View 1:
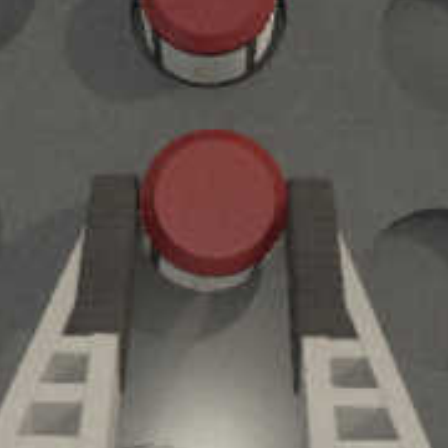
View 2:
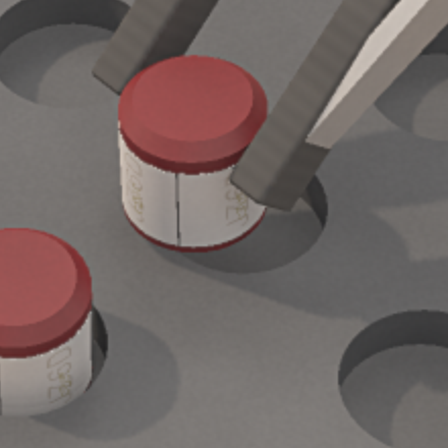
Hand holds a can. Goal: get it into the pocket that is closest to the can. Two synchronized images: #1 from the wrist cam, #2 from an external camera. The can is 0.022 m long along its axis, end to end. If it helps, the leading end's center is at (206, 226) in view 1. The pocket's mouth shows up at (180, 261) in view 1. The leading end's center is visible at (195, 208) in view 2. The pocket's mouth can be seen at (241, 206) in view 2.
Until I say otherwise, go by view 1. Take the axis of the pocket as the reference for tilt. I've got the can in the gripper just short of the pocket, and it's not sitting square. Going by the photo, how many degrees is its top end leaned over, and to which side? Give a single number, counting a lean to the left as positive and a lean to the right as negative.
-3°

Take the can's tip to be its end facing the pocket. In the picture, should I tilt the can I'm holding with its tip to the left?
No

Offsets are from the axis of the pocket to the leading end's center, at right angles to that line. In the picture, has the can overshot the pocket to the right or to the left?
It has overshot to the right.

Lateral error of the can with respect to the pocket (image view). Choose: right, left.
Right

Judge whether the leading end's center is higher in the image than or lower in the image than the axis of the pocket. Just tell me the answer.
higher

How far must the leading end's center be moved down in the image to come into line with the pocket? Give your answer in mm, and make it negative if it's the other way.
5.2
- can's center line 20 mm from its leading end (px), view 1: (214, 201)
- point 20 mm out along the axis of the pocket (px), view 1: (178, 239)
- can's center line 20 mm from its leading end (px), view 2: (192, 108)
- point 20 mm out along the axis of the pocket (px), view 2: (245, 110)
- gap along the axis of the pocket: 0.6 mm
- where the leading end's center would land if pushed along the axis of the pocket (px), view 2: (195, 211)
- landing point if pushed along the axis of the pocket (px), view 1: (206, 226)

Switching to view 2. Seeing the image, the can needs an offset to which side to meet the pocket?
The right

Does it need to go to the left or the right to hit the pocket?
right
